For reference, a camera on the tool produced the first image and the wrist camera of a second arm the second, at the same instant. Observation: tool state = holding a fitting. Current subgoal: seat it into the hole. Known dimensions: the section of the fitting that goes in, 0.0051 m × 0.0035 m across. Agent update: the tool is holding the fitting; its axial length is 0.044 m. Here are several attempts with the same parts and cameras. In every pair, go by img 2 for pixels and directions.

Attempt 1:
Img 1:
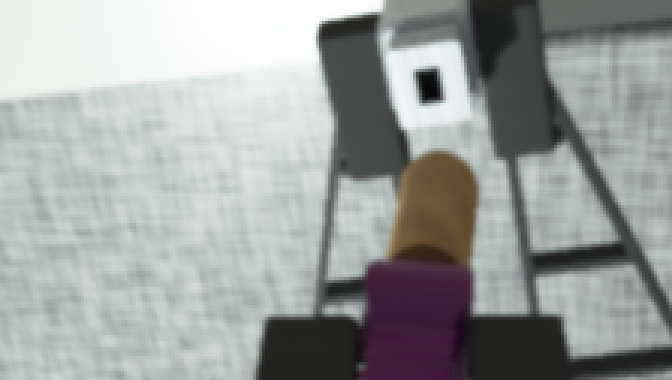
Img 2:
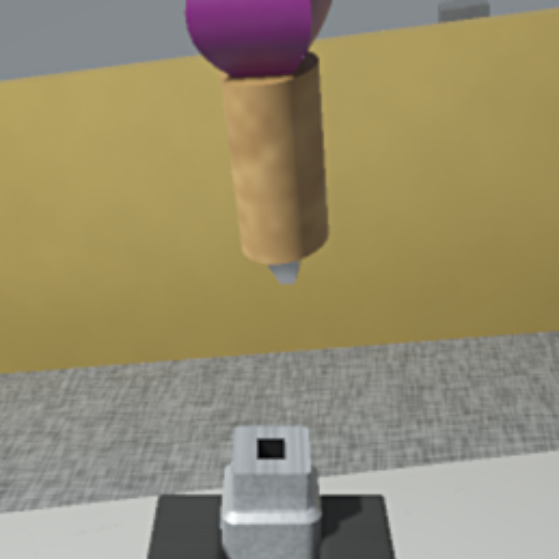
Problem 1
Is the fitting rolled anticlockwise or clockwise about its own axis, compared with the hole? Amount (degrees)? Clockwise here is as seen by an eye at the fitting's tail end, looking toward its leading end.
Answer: clockwise, 11°

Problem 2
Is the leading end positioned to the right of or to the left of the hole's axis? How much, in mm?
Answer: right, 2 mm

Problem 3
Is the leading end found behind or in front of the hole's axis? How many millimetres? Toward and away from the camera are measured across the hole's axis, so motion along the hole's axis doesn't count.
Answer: 0 mm

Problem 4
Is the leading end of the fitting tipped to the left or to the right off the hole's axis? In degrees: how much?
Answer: right, 6°

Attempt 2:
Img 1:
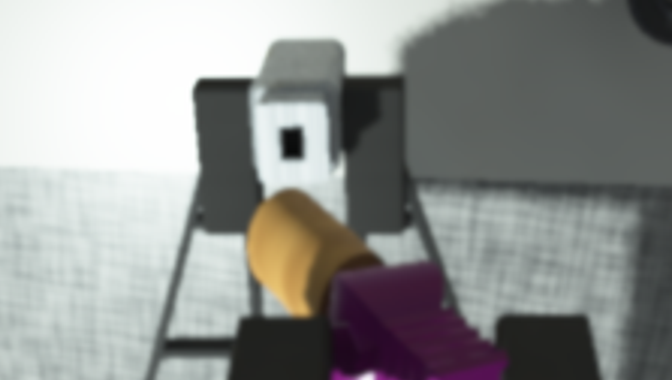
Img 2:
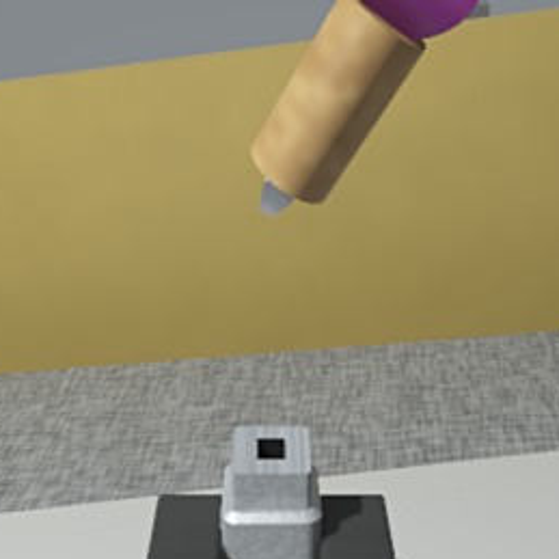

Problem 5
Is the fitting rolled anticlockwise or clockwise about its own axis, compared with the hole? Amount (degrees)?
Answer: clockwise, 7°

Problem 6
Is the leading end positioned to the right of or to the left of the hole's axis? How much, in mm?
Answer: left, 1 mm

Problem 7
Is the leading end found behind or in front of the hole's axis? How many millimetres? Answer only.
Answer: behind, 1 mm

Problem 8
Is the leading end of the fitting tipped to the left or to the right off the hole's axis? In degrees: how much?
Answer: left, 32°

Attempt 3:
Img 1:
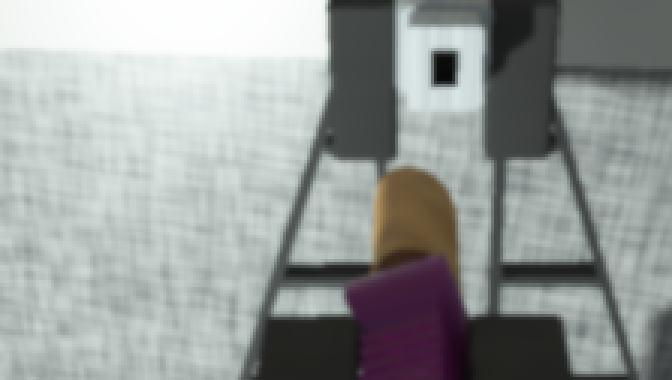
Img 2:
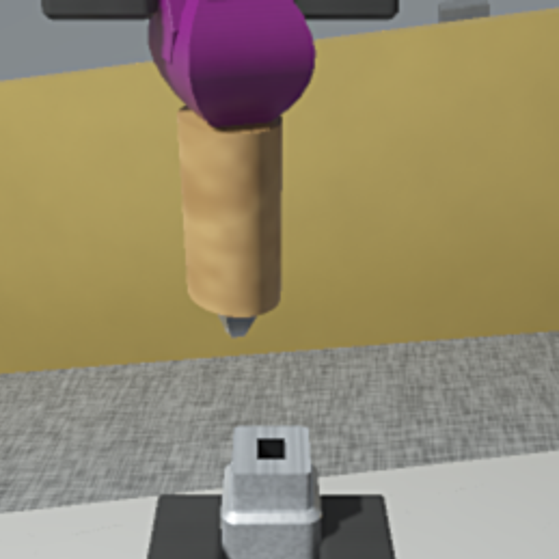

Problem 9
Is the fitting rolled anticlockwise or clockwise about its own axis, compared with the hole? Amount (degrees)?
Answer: anticlockwise, 20°

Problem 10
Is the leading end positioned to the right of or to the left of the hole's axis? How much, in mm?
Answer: left, 4 mm

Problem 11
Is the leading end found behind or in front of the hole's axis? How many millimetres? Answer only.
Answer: in front, 7 mm

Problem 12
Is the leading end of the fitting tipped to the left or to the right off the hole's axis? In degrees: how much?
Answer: 0°
